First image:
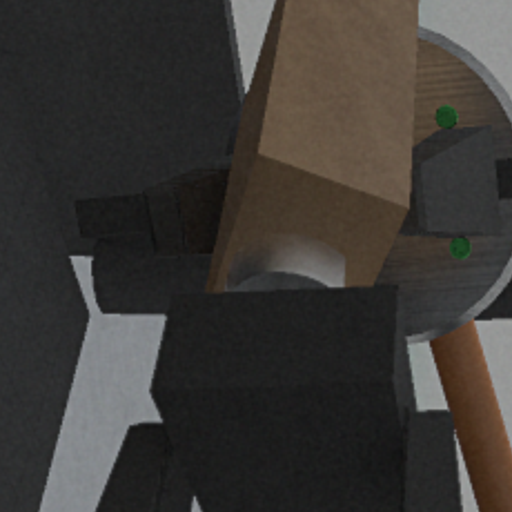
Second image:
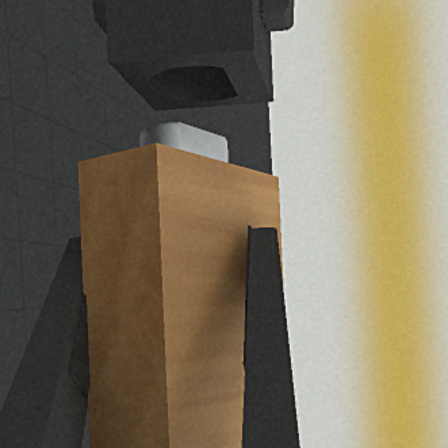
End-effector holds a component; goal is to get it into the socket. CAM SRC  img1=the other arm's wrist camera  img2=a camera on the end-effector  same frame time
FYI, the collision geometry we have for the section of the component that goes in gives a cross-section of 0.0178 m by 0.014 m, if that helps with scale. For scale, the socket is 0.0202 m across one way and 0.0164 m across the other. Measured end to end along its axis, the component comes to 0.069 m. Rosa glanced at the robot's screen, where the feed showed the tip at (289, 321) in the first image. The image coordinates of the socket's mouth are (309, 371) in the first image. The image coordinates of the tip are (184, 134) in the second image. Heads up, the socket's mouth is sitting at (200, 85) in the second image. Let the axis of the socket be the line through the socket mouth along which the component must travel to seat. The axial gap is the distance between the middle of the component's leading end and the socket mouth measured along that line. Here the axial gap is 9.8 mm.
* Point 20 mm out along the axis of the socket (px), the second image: (204, 184)
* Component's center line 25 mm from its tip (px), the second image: (189, 259)
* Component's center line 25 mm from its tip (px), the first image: (305, 203)
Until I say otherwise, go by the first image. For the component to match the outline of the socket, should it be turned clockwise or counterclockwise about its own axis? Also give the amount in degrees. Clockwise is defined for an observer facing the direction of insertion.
Clockwise, 27 deg
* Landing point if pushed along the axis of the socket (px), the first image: (281, 374)
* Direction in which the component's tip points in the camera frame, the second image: [-0.05, -1.00, 0.02]
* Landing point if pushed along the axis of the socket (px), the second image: (182, 85)
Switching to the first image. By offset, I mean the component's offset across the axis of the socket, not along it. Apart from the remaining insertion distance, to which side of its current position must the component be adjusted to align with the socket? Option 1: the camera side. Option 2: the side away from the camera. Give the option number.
1
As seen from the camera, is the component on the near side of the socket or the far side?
far
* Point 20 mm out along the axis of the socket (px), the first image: (321, 268)
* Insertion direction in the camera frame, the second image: [-0.05, -1.00, 0.02]
